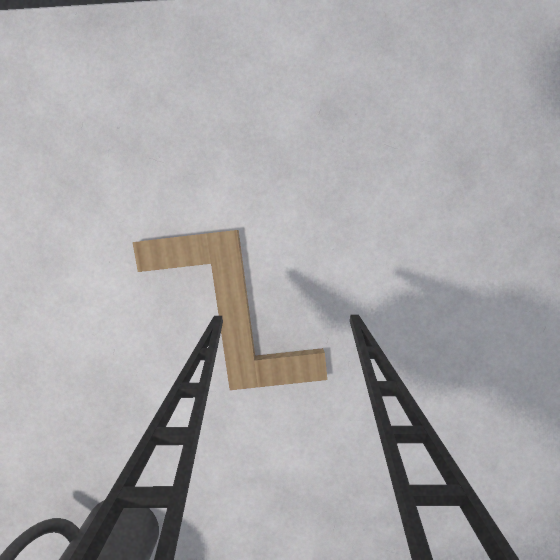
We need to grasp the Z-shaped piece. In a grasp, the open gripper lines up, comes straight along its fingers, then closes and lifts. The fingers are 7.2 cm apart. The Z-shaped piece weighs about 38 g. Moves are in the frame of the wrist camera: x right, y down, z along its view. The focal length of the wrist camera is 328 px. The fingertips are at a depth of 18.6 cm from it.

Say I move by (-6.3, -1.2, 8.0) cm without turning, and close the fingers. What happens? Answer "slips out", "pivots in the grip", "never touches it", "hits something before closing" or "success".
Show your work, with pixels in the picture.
Open fingertips: (161, 292) and (250, 291)
Their height above the table: 0.5 cm
Way in: clear.
The fingers overlap it by 0.7 cm from their tips.
Width at the pads: 2.5 cm
Once gripped, the pads press on it about 10° from head-on.
Weight: about 38 g
Center of mass: (234, 311)
The pads can hold that.
Answer: success
